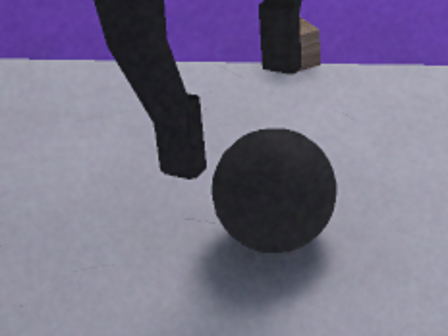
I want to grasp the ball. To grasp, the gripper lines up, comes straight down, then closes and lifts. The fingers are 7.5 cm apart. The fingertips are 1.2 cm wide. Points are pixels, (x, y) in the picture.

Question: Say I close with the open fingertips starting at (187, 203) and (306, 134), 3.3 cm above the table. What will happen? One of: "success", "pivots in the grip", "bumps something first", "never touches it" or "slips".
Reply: success
